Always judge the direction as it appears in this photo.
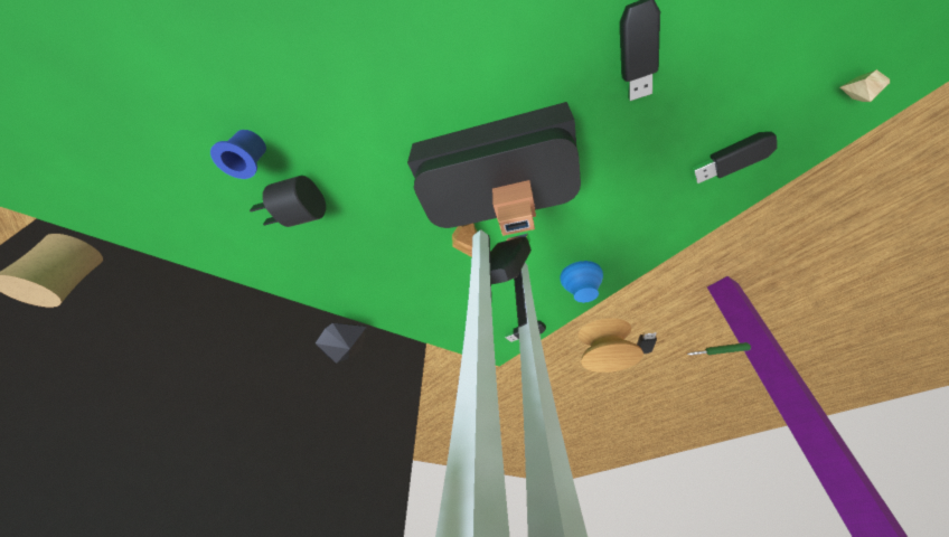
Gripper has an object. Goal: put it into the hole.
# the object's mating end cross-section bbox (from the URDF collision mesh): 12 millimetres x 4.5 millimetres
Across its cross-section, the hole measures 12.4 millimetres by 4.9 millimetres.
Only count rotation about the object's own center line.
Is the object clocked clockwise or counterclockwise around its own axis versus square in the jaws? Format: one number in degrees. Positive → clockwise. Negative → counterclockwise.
20
